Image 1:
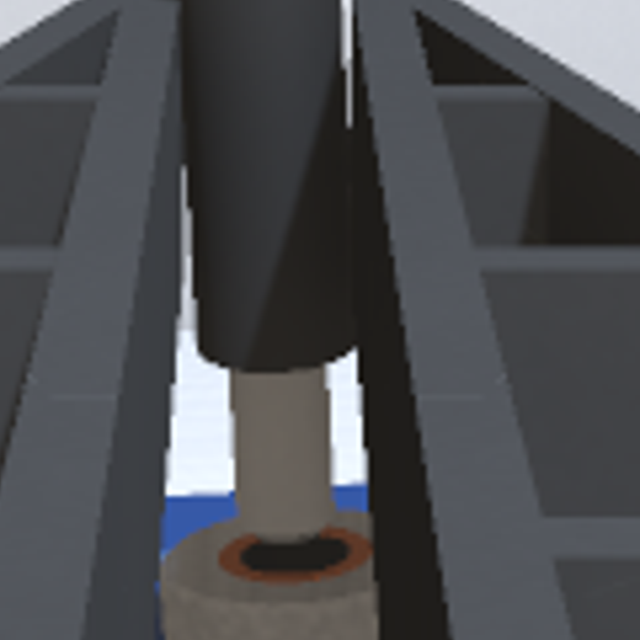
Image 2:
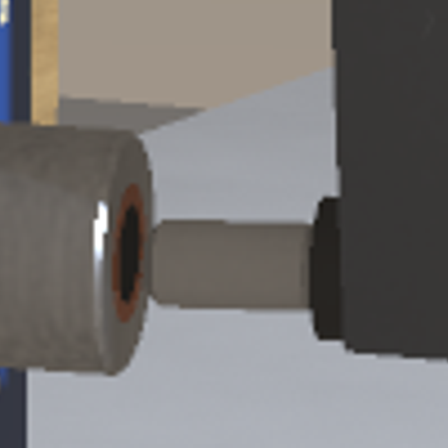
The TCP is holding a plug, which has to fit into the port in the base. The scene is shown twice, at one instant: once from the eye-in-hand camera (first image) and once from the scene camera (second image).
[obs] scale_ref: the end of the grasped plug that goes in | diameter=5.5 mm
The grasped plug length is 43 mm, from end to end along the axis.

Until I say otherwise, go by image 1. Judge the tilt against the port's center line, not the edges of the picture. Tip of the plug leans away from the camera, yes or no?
Yes
